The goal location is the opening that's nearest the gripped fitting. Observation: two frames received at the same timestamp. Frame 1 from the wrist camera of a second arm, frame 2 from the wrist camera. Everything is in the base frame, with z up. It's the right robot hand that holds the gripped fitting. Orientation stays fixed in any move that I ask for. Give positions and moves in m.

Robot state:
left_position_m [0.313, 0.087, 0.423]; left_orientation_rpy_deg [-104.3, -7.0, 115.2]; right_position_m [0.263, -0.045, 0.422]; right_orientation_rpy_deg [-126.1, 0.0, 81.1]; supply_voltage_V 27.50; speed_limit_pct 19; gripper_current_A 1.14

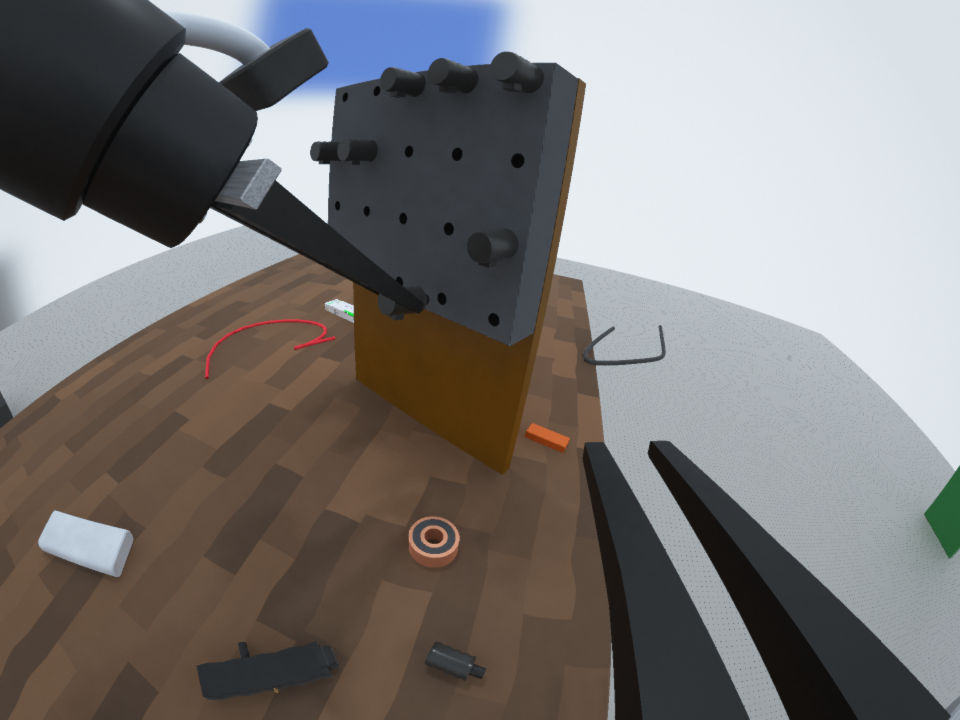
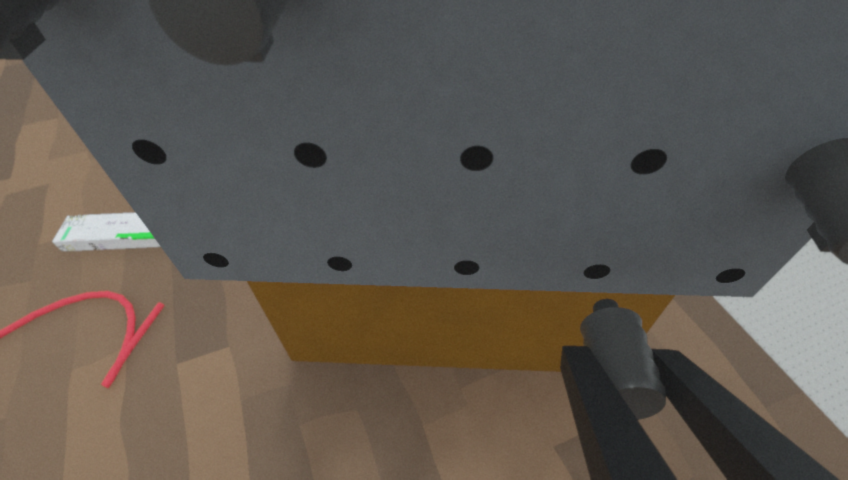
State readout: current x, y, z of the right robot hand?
[0.263, -0.045, 0.422]
